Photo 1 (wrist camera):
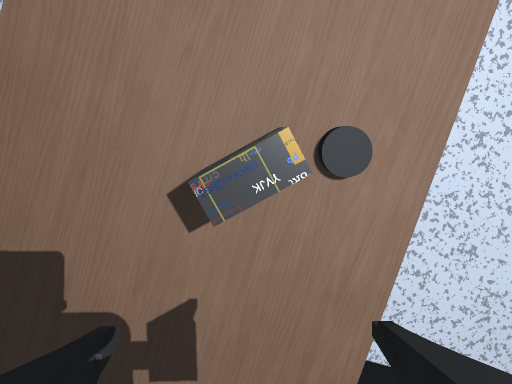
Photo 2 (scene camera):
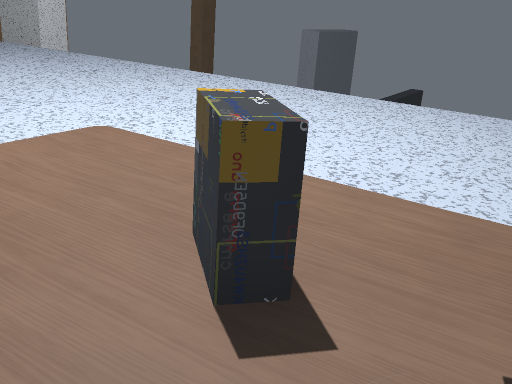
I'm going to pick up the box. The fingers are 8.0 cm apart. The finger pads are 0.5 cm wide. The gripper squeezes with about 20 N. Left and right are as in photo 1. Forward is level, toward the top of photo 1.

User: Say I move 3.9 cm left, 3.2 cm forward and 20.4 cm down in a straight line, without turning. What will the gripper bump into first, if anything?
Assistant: The box
